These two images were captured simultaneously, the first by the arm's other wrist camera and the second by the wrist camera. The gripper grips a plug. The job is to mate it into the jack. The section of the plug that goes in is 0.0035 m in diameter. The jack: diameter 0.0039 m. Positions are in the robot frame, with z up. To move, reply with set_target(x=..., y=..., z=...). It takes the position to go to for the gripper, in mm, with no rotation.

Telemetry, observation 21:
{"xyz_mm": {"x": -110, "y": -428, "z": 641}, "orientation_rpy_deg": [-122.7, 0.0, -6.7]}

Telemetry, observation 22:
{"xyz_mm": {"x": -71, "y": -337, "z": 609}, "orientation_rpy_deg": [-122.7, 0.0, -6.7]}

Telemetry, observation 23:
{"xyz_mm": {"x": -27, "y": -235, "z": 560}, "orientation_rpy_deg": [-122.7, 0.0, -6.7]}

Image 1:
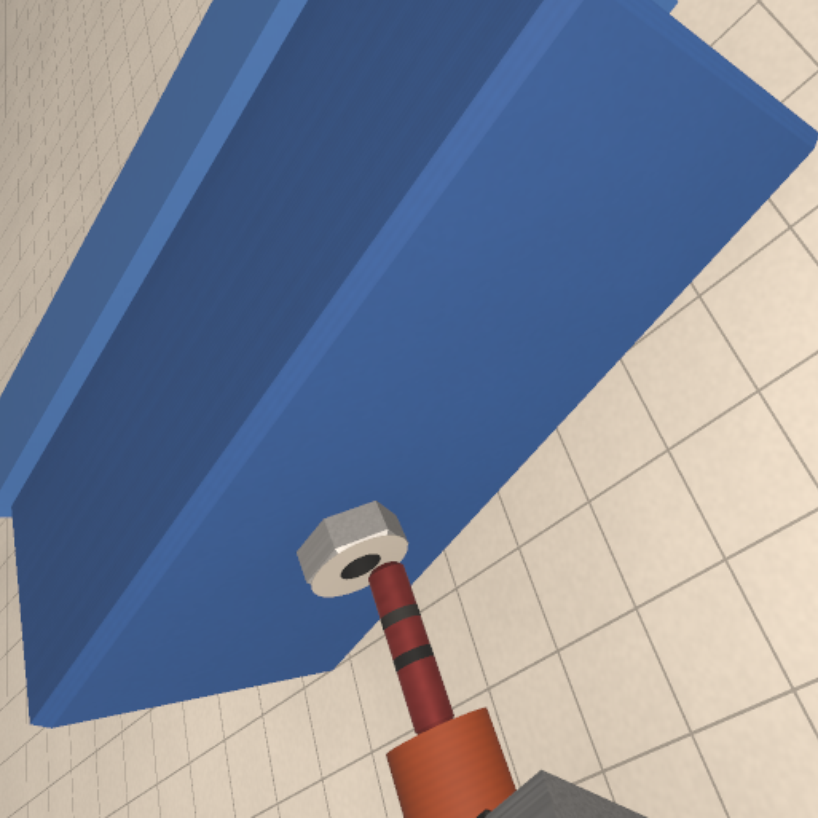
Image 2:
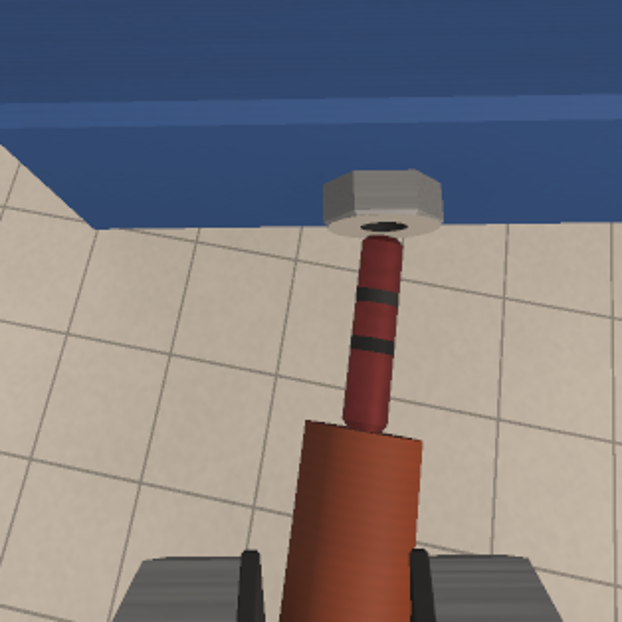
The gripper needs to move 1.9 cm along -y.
set_target(x=-27, y=-254, z=560)
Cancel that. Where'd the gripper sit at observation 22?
{"x": -71, "y": -337, "z": 609}
